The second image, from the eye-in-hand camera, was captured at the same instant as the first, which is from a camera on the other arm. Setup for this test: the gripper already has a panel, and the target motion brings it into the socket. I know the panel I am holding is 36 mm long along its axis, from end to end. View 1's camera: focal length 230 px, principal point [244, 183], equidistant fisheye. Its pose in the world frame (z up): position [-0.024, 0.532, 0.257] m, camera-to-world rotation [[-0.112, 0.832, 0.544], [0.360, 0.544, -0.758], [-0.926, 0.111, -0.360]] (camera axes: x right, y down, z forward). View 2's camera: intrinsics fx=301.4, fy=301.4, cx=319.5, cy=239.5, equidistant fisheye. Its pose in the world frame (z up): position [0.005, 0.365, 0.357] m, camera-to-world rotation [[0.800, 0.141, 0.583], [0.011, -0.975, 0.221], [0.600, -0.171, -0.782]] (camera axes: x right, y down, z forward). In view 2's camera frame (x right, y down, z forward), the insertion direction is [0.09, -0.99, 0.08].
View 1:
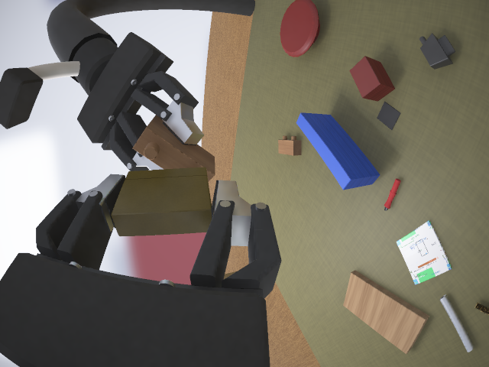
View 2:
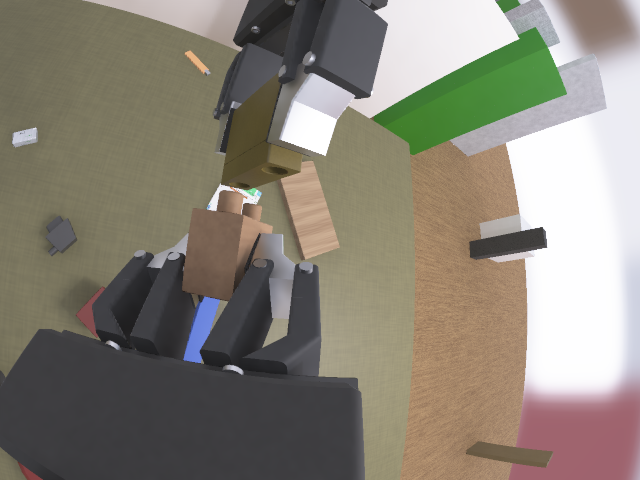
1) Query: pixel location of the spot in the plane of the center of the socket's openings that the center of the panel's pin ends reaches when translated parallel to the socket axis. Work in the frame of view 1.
[171, 175]

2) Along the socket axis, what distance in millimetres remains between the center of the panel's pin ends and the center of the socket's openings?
9 mm

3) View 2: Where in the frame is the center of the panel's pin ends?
[243, 199]

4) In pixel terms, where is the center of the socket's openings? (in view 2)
[255, 178]

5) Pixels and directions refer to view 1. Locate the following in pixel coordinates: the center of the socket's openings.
[167, 179]

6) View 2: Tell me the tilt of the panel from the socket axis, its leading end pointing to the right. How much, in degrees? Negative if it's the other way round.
3

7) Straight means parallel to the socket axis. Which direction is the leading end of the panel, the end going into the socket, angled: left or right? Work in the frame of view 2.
right

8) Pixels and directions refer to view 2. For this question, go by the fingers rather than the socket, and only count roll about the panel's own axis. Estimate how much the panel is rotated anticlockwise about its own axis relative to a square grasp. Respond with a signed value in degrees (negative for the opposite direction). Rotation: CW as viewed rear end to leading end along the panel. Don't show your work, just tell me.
0

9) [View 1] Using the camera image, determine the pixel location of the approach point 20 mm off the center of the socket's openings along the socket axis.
[169, 164]

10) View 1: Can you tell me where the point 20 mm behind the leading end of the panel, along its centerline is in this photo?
[176, 153]

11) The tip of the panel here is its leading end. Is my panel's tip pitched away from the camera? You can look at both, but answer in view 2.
No.

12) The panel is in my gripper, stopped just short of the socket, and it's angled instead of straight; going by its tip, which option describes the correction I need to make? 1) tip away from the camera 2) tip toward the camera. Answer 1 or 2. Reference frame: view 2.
1

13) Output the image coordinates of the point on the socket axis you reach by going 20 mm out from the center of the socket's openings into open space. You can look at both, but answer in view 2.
[249, 226]

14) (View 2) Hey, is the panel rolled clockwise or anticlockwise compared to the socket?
Anticlockwise

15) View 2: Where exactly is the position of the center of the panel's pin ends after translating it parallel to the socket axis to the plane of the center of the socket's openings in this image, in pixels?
[246, 178]

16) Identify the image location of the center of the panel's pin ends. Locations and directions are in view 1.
[171, 168]
